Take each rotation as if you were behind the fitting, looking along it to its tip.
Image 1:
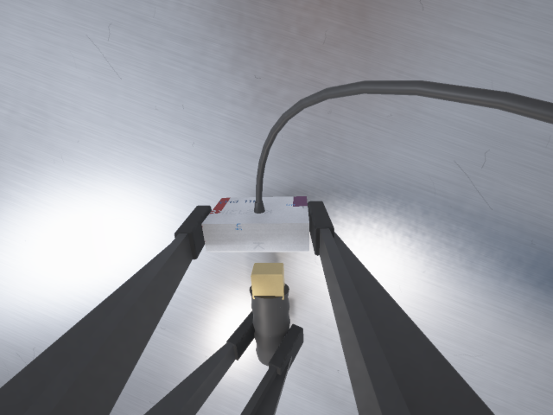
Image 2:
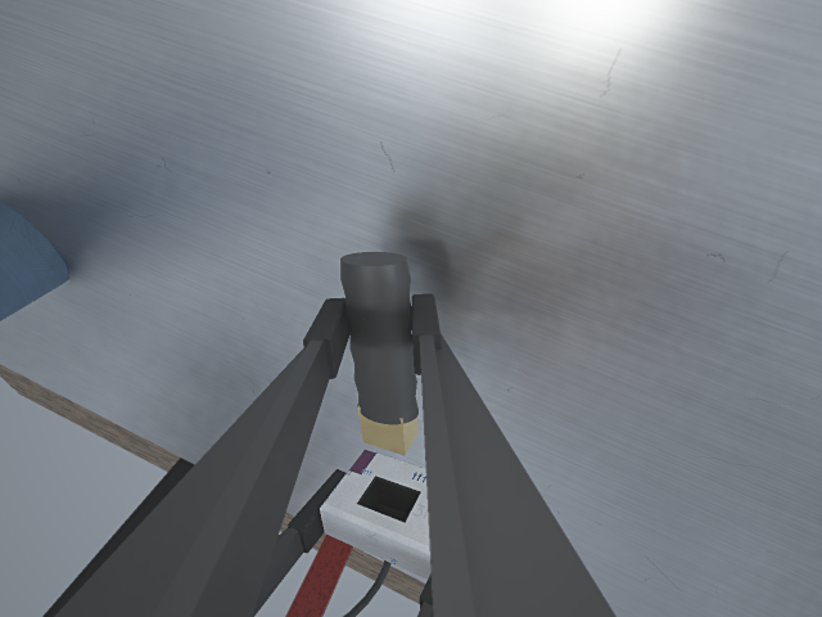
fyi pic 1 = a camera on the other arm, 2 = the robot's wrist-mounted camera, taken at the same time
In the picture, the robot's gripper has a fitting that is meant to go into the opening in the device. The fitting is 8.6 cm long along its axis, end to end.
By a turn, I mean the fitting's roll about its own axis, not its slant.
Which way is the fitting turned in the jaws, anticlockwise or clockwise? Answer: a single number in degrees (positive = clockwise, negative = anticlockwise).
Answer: 25
